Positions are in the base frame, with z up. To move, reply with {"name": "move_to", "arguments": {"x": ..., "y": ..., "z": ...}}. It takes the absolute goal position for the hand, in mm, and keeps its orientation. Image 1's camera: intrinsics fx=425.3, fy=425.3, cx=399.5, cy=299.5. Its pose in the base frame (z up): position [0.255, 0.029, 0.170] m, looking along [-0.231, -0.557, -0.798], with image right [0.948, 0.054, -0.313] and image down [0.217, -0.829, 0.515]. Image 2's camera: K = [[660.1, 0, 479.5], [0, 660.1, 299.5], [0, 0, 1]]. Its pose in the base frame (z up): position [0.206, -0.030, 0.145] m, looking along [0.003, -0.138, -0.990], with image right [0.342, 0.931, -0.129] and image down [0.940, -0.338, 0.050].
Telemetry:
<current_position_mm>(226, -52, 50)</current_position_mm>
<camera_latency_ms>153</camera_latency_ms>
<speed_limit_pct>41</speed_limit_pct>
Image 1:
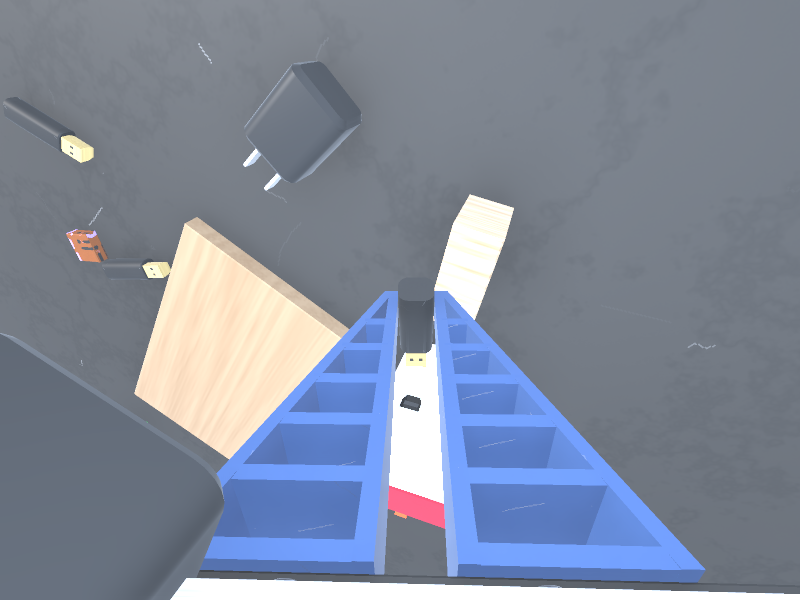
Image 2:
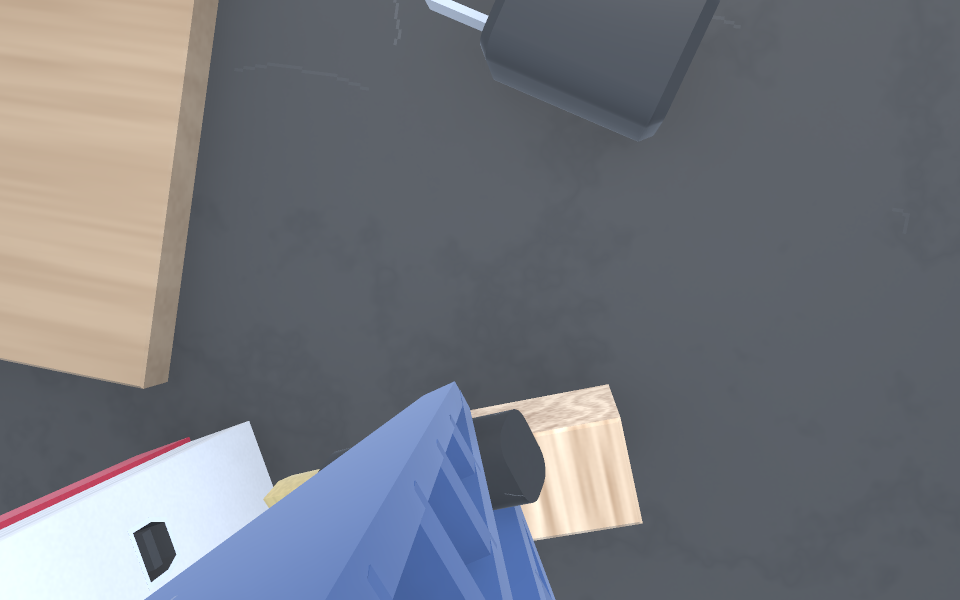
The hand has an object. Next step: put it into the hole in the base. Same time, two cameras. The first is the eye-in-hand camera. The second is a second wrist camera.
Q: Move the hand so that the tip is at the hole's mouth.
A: {"name": "move_to", "arguments": {"x": 226, "y": -77, "z": 51}}
